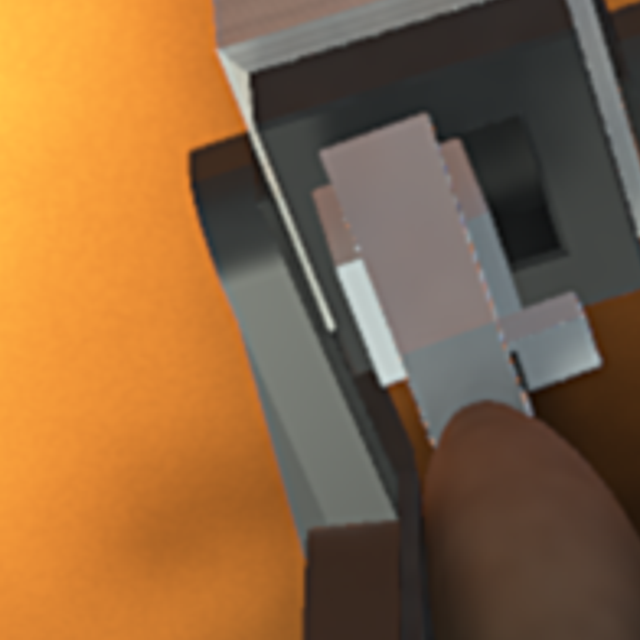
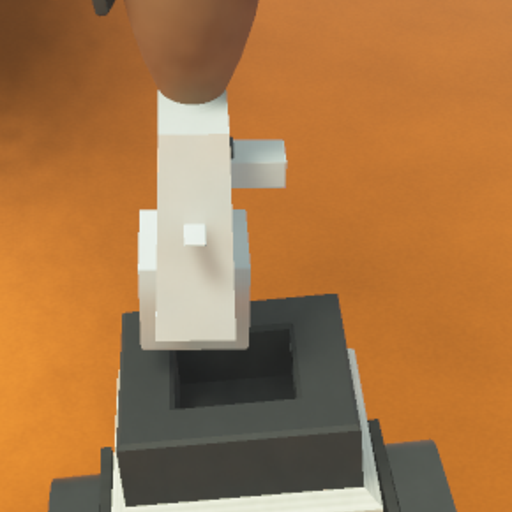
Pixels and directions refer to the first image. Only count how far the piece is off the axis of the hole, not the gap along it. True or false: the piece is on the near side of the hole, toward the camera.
True
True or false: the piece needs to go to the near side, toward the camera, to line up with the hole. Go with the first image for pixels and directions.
False
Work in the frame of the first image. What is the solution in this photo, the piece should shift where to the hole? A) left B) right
B
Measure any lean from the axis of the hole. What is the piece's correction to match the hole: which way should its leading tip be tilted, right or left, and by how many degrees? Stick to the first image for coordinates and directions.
Right, 6 degrees
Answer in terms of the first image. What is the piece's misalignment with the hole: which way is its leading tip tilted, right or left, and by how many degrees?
Left, 6 degrees
